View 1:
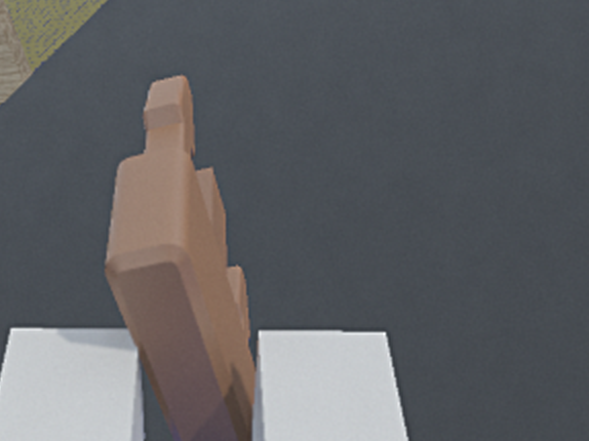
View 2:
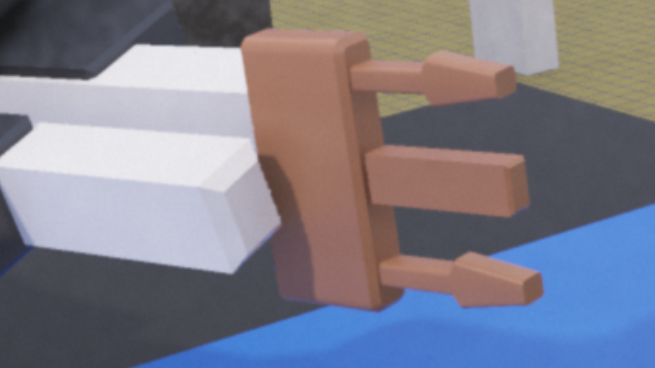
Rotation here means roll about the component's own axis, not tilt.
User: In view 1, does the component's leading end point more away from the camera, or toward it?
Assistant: Away
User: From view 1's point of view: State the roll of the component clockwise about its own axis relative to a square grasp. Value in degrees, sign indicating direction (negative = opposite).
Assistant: -16
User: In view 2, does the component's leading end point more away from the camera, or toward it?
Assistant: Toward
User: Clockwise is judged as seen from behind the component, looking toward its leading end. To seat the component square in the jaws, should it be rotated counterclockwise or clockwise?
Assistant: Clockwise
